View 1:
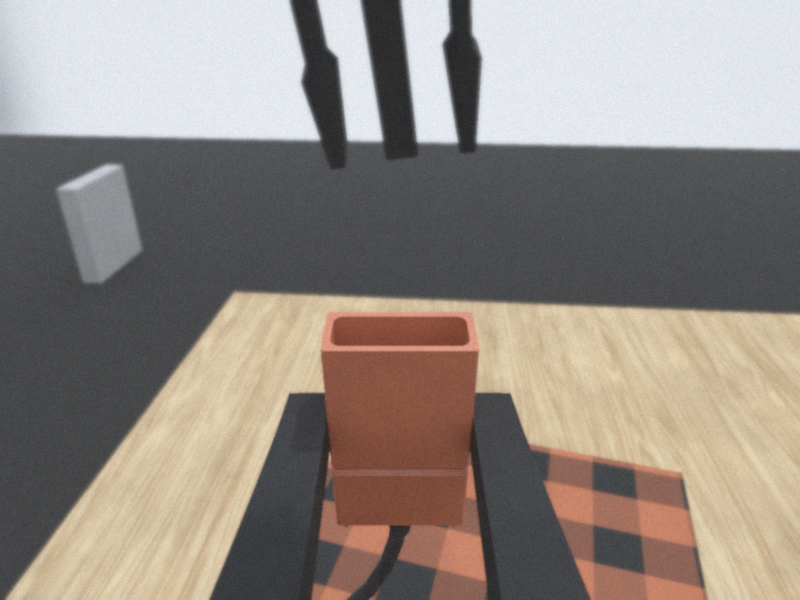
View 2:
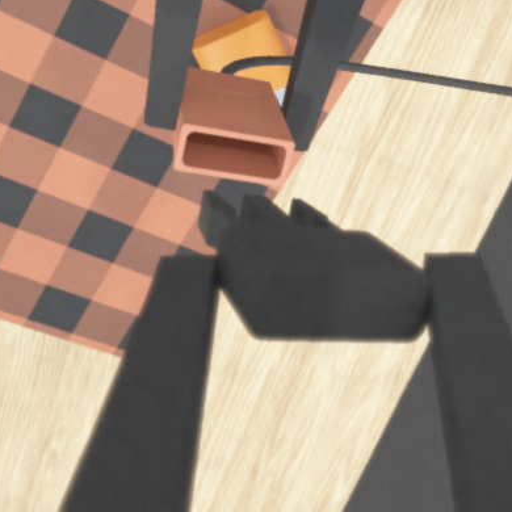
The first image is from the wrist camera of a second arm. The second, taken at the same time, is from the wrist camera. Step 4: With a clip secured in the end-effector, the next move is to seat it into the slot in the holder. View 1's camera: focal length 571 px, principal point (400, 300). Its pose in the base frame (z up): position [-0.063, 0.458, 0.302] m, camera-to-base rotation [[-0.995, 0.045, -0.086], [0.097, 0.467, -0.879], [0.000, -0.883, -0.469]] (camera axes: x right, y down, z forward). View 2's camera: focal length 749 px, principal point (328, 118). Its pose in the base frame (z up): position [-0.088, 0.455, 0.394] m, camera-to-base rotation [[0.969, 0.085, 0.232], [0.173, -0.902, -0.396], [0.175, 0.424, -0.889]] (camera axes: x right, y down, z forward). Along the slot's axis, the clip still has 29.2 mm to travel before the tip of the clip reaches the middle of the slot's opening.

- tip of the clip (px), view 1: (401, 146)
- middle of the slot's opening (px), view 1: (400, 330)
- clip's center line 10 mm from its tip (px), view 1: (390, 66)
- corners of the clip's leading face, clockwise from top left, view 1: (332, 141), (470, 124), (476, 152), (329, 169)
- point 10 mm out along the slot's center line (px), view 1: (400, 273)
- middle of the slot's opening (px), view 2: (234, 156)
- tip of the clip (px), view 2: (250, 212)
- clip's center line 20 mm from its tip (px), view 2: (288, 248)
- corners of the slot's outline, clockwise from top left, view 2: (187, 130), (288, 147), (279, 180), (180, 165)
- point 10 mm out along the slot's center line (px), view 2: (239, 177)
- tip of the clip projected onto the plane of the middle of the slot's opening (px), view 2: (236, 144)
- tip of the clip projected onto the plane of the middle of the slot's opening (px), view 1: (401, 340)
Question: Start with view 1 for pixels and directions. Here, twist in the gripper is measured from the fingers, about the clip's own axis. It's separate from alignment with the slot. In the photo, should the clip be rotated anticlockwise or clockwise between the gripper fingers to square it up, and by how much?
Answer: It should be rotated 11° anticlockwise between the fingers.
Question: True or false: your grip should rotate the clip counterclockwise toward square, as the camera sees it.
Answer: True
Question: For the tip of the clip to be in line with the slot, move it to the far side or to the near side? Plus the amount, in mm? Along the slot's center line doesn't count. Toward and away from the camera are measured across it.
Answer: 2.6 mm to the far side
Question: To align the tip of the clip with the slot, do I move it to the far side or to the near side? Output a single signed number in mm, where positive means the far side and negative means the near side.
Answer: 2.6
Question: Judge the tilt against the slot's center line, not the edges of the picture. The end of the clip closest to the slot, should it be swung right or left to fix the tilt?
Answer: It should be swung left.
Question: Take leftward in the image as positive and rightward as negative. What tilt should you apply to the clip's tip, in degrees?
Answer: 7°
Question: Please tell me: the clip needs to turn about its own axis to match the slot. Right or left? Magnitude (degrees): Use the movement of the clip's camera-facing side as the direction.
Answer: 1° left
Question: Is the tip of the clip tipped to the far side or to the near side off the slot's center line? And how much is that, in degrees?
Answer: 14° to the far side
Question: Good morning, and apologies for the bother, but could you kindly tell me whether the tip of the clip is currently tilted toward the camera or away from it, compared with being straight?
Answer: Away
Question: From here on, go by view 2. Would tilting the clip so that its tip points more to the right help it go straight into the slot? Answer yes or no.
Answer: yes
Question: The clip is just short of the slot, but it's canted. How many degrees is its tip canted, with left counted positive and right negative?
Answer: +12°
